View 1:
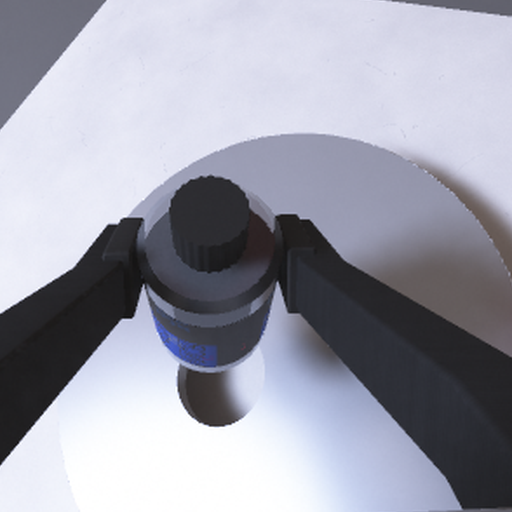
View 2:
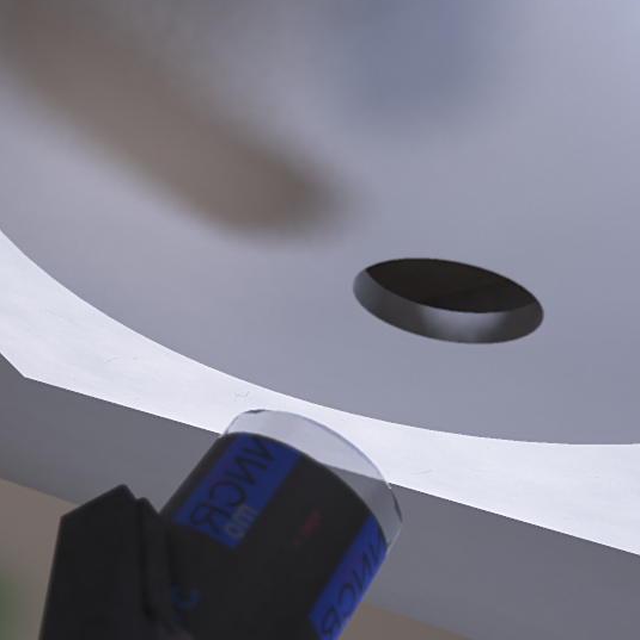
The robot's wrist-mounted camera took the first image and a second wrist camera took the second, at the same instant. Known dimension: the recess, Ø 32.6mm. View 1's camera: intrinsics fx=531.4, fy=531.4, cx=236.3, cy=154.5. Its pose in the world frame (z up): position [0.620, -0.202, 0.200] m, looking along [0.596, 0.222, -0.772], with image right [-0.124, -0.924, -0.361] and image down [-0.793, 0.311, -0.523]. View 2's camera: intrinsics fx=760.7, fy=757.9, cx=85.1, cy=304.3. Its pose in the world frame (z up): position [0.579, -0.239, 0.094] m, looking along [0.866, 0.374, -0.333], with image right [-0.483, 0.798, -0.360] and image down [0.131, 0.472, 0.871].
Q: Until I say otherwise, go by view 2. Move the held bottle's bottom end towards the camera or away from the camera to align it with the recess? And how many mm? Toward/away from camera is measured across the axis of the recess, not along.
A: away, 7 mm
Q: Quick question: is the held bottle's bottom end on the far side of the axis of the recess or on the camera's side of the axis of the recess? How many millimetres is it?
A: camera's side, 7 mm
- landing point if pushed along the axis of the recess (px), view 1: [257, 349]
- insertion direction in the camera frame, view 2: [0.36, -0.87, 0.33]
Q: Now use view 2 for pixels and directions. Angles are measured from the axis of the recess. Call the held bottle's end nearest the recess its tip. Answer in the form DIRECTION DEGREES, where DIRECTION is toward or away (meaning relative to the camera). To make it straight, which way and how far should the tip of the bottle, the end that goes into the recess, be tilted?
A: toward 18
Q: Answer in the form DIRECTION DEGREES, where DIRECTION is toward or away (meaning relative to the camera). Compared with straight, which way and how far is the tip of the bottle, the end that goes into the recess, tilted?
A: away 18
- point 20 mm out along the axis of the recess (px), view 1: [195, 361]
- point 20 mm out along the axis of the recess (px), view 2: [419, 401]
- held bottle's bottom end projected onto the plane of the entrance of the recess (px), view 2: [370, 270]
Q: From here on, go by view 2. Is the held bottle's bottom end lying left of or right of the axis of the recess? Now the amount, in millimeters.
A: left, 14 mm
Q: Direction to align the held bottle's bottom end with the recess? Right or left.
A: right
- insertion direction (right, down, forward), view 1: [0.36, 0.52, 0.77]
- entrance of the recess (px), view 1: [219, 374]
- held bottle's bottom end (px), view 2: [314, 470]
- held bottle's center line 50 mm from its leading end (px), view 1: [210, 235]
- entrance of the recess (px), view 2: [442, 303]
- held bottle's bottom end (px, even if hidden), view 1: [211, 316]
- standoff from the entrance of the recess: 39 mm
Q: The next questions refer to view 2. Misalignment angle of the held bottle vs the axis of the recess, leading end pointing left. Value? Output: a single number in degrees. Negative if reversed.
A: -15
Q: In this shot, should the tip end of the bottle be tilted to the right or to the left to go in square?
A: It should be tilted to the left.
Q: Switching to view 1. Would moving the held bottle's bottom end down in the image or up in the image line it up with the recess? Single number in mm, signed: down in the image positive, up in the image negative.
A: 7
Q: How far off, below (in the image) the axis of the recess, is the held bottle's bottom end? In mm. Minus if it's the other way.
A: -7
